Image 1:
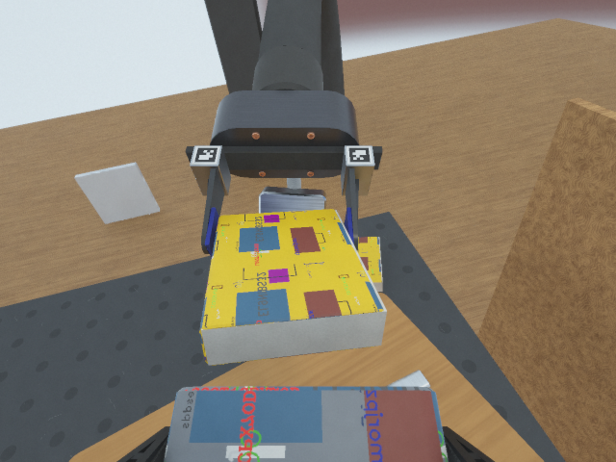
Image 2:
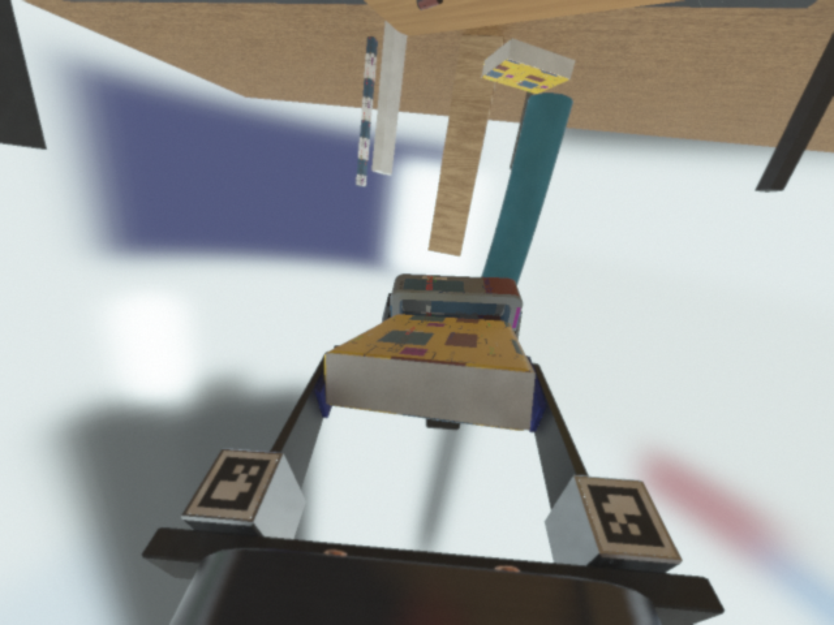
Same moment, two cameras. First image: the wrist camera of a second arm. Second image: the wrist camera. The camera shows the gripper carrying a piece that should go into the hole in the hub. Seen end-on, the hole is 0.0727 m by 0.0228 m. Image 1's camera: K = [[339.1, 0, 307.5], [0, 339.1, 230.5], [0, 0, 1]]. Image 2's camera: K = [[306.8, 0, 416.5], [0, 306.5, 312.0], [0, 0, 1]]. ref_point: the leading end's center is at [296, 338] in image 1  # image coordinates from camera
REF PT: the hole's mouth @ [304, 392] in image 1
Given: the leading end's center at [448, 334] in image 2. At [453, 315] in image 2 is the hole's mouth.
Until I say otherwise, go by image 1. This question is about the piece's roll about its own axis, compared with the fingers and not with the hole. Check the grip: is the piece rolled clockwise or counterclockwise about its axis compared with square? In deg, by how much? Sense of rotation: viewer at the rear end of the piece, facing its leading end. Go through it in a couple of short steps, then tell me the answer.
Across its leading end, its midline runs from [203, 348] to [383, 328]
Square in the fingers, that would run from [203, 349] to [383, 328]
So it's rolled about 1° counterclockwise
So: counterclockwise, 1°

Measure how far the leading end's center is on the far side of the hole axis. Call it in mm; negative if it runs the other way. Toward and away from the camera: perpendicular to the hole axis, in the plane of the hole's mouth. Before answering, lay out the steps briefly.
Image 1: leading end at [296, 338], hole at [304, 392]
Image 2: leading end at [448, 334], hole at [453, 315]
Let g be the gap along the axis, d the offset away from image 1's camera, and s the offset to the right in image 1
s ≈ -3.4 mm
In image 1 it looks 18.9 mm out along the axis: 0.99 g - 0.12 d = 18.9
In image 2 it looks 11.3 mm out along the axis: 0.6 g - 0.79 d + 0.07 s = 11.3
Solving: g = 19.1 mm, d = -0.1 mm
So: -0.1

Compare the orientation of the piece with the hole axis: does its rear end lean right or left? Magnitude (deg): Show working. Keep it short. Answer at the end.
Leading end at [296, 338]
50 mm back along its center line: [284, 264]
If it were straight, that would be at [298, 229]
The difference has a component of 14.2 px left
At about 2.04 px/mm, that's 14.2 / 2.04 = 7.0 mm
Its rear end leans asin(7.0 / 50) = 8° that way, so its leading end points right
So: left, 8°

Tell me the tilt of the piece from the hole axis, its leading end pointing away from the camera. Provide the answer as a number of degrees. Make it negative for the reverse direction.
-28

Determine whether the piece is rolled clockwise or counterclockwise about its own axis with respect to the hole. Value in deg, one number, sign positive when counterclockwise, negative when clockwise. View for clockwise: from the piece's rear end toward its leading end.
3

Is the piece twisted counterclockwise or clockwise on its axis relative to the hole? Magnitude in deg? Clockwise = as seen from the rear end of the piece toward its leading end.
counterclockwise, 3°
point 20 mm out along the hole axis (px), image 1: [305, 336]
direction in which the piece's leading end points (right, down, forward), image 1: [0.15, 0.49, -0.86]
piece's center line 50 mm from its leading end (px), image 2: [437, 356]
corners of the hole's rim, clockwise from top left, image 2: [399, 298], [512, 304], [505, 331], [399, 326]
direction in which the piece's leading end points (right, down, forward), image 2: [0.21, -0.14, 0.97]
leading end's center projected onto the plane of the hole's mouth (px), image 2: [448, 315]
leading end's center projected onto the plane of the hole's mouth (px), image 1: [295, 392]
